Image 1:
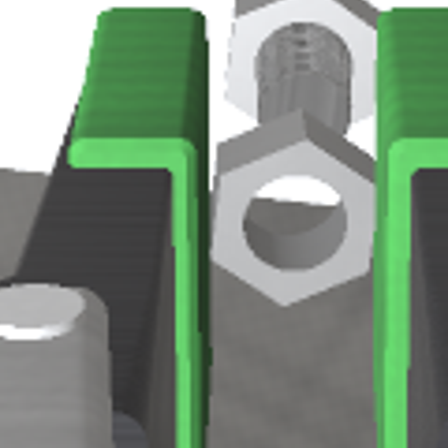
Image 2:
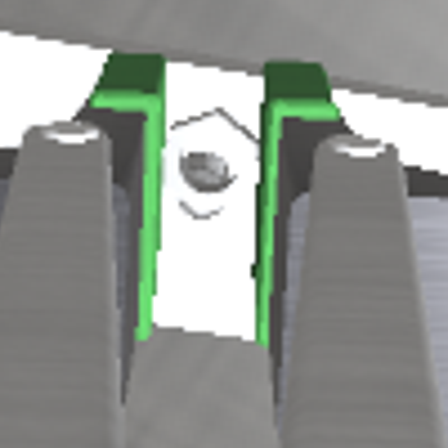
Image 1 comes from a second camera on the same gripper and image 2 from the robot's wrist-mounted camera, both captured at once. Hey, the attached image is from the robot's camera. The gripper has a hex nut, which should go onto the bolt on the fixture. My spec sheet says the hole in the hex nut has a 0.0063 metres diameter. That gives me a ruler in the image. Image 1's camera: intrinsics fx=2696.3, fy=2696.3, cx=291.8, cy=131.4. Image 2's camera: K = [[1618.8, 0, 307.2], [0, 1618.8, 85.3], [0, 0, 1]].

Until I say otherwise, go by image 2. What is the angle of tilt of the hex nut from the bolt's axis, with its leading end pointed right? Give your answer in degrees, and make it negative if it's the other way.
+3.7
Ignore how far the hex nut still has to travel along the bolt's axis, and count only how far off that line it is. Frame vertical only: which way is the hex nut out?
Toward the top
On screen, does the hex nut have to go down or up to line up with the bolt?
Down
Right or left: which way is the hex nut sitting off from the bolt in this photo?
right
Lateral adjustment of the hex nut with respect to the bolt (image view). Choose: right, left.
Left
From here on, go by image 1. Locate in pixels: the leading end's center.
[289, 189]
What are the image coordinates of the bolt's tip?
[304, 116]
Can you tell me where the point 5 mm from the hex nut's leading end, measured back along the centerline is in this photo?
[295, 223]
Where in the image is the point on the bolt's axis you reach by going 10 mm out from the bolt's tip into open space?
[305, 179]
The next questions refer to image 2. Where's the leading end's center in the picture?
[212, 155]
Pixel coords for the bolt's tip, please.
[202, 194]
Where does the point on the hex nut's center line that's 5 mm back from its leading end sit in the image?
[209, 164]
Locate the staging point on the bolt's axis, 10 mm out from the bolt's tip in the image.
[200, 219]
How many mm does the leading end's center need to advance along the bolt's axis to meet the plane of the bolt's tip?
1 mm
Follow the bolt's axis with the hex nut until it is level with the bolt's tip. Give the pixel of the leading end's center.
[212, 153]
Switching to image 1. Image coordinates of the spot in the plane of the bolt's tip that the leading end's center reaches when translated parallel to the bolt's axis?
[289, 185]
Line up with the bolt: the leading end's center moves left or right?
right
